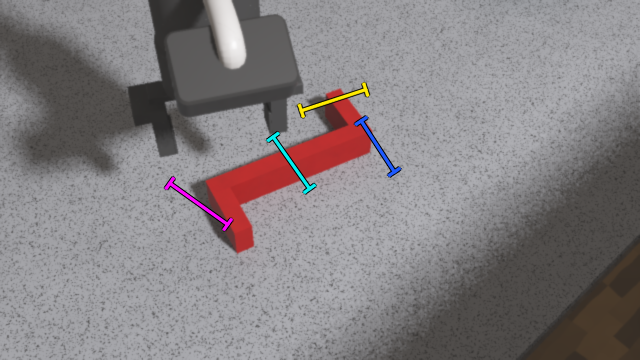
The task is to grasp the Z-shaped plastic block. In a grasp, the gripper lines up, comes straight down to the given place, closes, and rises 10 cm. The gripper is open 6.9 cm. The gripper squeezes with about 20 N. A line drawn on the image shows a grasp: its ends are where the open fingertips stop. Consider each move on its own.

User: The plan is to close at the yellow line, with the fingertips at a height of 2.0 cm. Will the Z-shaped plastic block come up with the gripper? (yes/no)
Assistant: yes

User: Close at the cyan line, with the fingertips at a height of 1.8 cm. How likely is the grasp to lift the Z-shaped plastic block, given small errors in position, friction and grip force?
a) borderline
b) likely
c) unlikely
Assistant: b
